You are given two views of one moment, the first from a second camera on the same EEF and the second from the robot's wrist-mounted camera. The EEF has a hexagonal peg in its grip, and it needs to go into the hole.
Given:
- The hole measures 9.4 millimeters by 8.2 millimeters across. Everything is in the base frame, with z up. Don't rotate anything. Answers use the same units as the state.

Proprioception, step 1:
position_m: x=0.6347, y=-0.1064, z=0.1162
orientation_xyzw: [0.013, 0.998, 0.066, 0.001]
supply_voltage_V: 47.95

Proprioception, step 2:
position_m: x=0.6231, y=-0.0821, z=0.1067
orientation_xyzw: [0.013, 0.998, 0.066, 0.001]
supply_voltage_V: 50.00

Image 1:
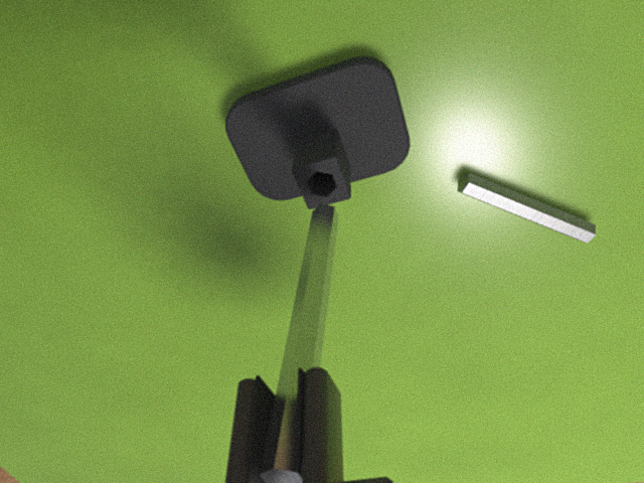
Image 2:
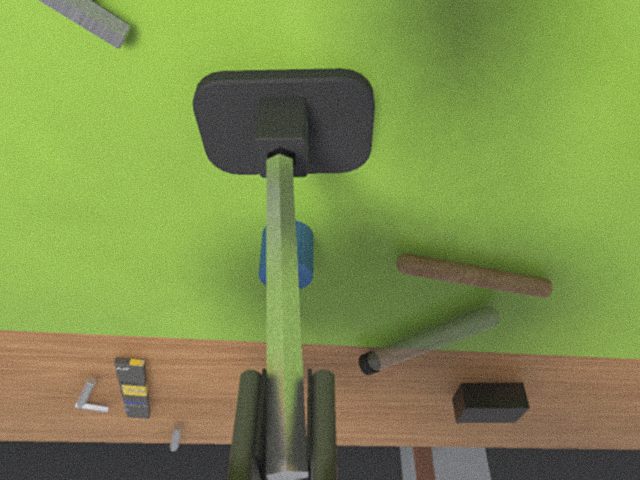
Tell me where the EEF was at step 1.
x=0.6347, y=-0.1064, z=0.1162
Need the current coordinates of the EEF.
x=0.6231, y=-0.0821, z=0.1067
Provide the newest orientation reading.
[0.013, 0.998, 0.066, 0.001]
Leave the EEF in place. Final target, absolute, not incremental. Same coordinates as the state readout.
x=0.6231, y=-0.0821, z=0.1067
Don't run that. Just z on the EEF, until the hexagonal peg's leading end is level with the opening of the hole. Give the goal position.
x=0.6231, y=-0.0821, z=0.0986
